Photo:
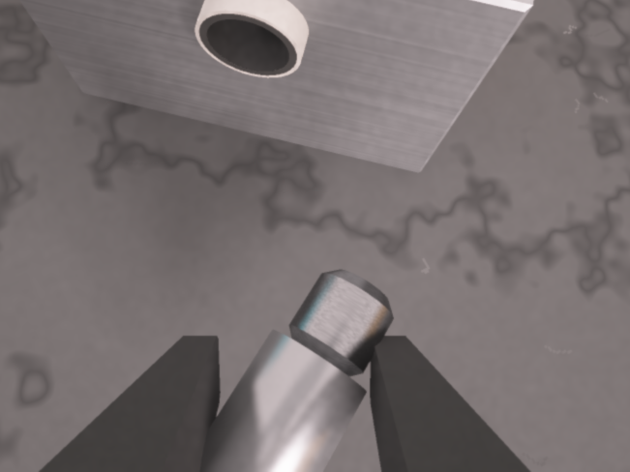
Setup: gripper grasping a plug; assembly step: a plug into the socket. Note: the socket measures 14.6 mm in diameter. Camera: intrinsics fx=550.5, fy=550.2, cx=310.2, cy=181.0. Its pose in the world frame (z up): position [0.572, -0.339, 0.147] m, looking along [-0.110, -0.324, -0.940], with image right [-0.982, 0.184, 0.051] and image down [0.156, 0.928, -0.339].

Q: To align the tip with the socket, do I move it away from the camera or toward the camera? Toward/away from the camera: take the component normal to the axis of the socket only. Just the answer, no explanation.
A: toward
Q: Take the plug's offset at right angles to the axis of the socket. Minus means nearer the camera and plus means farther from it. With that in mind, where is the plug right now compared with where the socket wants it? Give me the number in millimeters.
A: +9 mm
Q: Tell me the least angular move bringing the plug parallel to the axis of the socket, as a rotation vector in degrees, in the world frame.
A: [0, 0, 19]
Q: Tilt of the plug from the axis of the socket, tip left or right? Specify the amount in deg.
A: right, 19 degrees
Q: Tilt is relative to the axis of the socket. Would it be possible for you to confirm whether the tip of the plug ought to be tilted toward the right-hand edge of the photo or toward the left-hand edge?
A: It ought to be tilted toward the left-hand edge.
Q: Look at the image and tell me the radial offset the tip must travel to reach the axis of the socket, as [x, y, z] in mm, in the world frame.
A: [26.0, -11.5, 10.2]
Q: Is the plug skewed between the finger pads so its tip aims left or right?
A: right
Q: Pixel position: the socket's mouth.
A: (248, 46)
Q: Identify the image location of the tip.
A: (362, 286)
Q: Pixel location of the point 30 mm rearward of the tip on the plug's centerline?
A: (262, 455)
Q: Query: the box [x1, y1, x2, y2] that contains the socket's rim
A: [206, 19, 289, 71]
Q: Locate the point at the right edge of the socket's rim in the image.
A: (289, 57)
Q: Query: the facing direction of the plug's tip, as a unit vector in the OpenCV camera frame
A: [0.53, -0.78, 0.32]
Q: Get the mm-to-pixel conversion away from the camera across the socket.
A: 3.2
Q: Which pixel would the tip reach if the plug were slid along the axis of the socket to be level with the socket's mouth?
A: (398, 112)
